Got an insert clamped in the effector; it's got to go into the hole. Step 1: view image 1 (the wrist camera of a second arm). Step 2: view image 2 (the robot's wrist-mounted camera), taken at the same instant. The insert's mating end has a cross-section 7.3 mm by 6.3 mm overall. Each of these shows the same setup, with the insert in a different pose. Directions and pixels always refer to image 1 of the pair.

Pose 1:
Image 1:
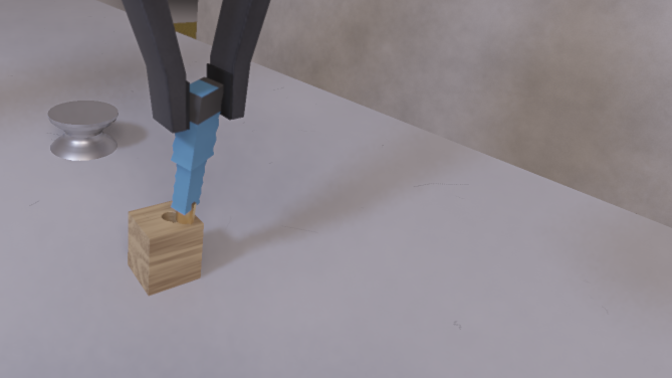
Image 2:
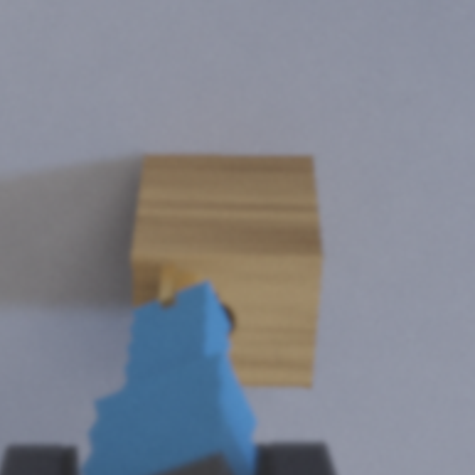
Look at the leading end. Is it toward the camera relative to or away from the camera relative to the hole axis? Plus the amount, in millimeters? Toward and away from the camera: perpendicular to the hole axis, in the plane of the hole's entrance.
toward, 2.6 mm

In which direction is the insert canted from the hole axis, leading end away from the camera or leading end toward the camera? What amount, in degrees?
away, 9°

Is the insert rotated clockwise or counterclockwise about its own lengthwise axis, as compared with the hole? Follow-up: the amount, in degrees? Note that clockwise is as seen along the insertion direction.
counterclockwise, 25°
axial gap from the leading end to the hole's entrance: 0.8 mm

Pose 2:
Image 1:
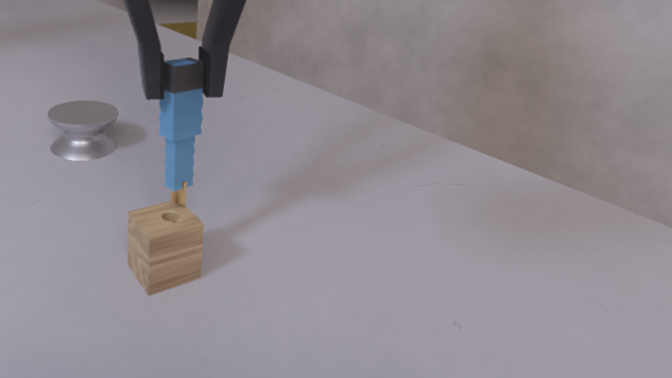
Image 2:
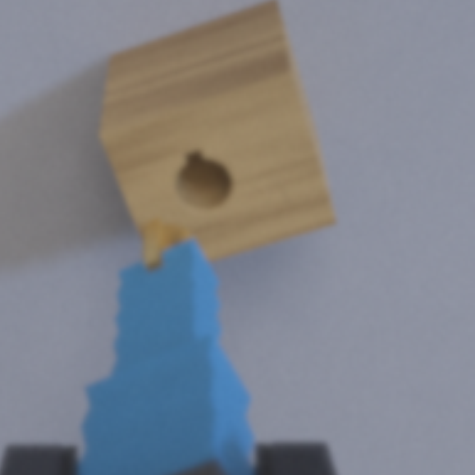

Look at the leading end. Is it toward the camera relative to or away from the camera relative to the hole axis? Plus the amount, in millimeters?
away, 6.9 mm

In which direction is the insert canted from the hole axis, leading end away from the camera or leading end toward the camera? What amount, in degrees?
toward, 1°

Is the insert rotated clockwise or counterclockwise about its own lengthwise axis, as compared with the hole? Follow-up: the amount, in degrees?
counterclockwise, 8°
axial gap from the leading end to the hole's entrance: 3.1 mm
